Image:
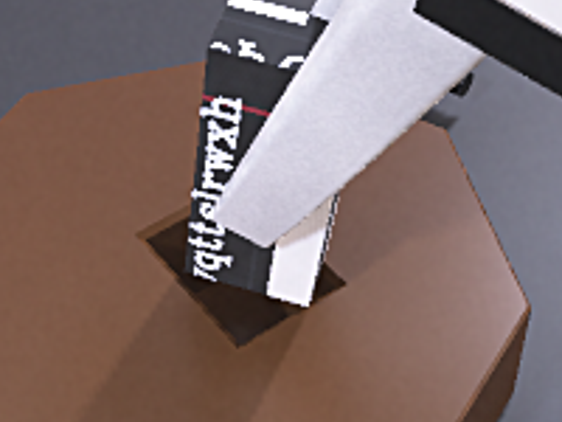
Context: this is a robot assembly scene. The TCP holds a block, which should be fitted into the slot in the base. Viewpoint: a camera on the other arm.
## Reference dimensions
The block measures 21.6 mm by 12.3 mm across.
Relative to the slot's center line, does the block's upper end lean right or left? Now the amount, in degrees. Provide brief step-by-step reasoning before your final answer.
Tip at (255, 262)
30 mm back along its center line: (277, 136)
If it were straight, that would be at (249, 133)
The difference has a component of 27.2 px right
At about 6.59 px/mm, that's 27.2 / 6.59 = 4.1 mm
Its upper end leans asin(4.1 / 30) = 8° that way, so its tip points left
Answer: 8° right
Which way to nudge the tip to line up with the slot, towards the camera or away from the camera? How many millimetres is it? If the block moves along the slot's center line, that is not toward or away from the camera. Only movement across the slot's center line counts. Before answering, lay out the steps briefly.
Tip at (255, 262), slot at (238, 258)
Gap along the axis ≈ 3.3 mm
Pushed straight in, it lands at (256, 275)
Its miss has a component of 17.2 px towards the camera
Scale that way ≈ 4.41 px/mm
Offset = 17.2 / 4.41 = 3.9 mm
Answer: 3.9 mm away
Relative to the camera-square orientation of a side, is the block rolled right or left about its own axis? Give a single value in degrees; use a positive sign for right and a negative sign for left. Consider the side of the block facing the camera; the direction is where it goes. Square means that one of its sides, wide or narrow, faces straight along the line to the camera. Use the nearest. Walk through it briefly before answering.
Across its tip, its midline runs from (195, 245) to (317, 279)
Square to the camera, that would run from (193, 252) to (318, 273)
So it's rolled about 8° left
Answer: -8
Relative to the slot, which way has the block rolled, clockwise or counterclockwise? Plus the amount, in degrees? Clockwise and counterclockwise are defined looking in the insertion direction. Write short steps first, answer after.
Across its tip, its midline runs from (195, 245) to (317, 279)
Matched to the slot, that would run from (219, 221) to (293, 305)
So it's rolled about 39° counterclockwise
Answer: 39° counterclockwise
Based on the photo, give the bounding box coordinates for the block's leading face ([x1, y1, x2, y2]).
[184, 219, 325, 307]
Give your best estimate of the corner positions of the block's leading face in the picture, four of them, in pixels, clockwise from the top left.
(205, 219), (325, 253), (308, 307), (184, 271)
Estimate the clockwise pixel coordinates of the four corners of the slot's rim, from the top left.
(144, 234), (237, 184), (336, 283), (240, 340)
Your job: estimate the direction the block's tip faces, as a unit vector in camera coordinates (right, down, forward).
[-0.09, 0.62, 0.78]
